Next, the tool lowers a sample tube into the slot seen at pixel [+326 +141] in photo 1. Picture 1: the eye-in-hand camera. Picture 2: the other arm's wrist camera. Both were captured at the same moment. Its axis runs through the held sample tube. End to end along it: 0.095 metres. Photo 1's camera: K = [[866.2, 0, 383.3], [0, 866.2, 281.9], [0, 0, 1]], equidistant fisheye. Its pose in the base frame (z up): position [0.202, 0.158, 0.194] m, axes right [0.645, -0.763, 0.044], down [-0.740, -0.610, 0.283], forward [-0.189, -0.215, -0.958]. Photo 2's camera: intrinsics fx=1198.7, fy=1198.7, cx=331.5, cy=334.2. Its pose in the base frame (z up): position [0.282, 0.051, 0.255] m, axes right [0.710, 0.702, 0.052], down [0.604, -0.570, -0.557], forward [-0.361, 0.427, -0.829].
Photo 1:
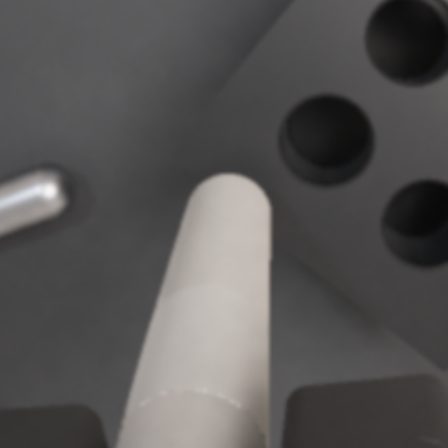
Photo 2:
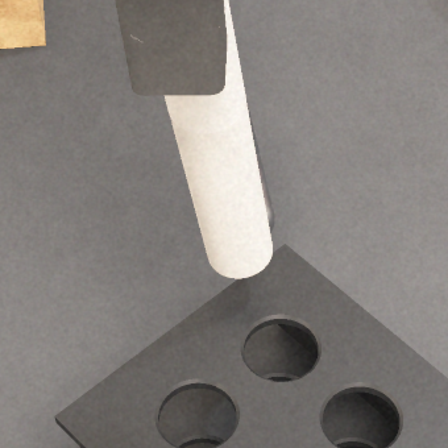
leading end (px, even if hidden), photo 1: (228, 213)
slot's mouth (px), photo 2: (281, 347)
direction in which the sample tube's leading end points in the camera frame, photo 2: [0.06, 0.50, 0.86]
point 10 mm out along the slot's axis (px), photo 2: (282, 320)
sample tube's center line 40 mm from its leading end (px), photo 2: (212, 129)
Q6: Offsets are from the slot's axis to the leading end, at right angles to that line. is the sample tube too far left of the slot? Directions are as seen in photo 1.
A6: yes
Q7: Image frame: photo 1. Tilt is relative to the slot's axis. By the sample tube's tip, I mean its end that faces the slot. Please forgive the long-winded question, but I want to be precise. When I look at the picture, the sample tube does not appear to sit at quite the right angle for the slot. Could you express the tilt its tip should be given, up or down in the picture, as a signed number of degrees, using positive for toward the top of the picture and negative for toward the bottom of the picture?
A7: -6.1°
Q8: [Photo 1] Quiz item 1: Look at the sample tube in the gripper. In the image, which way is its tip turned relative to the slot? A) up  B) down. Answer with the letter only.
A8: A
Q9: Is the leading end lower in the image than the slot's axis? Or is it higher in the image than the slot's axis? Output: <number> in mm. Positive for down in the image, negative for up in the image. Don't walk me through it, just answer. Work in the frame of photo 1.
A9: +10.3
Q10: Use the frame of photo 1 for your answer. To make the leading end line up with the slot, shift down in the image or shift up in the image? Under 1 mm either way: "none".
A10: up
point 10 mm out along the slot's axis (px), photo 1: (325, 149)
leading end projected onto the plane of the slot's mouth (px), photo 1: (236, 201)
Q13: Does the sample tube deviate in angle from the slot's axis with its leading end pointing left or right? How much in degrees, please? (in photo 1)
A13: left, 4.2°
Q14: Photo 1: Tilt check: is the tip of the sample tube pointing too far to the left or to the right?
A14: left
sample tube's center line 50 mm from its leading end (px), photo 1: (206, 351)
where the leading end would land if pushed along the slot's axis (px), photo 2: (241, 281)
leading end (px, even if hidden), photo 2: (240, 253)
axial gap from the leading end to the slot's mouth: 9.9 mm
